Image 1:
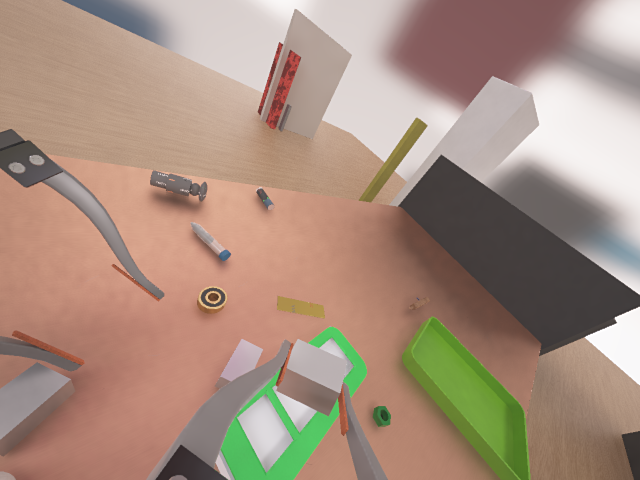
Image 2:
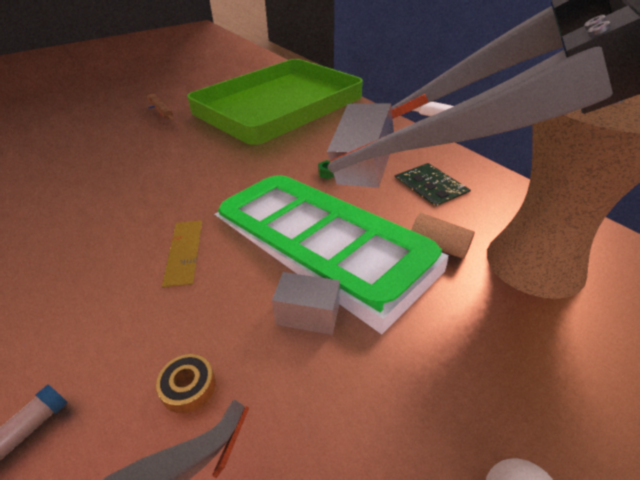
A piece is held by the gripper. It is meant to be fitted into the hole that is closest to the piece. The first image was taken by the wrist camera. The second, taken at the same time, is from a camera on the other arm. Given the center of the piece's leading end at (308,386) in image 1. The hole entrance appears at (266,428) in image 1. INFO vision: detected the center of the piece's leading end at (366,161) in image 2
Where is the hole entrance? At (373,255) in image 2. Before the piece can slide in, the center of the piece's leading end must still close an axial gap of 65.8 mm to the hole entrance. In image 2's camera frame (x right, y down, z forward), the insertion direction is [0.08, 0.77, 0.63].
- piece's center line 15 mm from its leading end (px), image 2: (362,139)

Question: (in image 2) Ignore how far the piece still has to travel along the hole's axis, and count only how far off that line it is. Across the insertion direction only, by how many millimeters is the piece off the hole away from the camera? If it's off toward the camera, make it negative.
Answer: -2 mm

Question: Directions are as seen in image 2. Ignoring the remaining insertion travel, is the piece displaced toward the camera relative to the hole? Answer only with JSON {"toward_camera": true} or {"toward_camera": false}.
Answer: {"toward_camera": true}
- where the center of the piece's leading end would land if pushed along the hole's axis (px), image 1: (266,420)
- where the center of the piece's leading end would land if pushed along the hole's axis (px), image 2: (366,257)
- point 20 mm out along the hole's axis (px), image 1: (278,419)
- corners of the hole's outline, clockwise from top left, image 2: (336,263), (375,232), (411,248), (371,283)
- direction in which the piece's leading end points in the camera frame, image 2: [0.24, 0.56, 0.79]
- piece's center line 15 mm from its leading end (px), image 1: (313,371)

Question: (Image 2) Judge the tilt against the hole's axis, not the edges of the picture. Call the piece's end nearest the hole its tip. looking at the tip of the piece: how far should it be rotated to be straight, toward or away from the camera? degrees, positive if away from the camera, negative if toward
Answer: -16°

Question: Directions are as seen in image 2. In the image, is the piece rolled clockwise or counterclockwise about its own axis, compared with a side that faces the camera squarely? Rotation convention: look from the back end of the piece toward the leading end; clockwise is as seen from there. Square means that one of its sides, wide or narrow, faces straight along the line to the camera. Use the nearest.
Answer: clockwise

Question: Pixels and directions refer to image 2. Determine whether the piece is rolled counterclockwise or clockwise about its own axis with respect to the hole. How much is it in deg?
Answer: 22° counterclockwise

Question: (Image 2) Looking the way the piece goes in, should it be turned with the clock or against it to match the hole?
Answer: With it
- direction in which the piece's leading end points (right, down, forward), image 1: [-0.27, 0.87, 0.41]

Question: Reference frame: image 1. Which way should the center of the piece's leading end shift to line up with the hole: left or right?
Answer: right
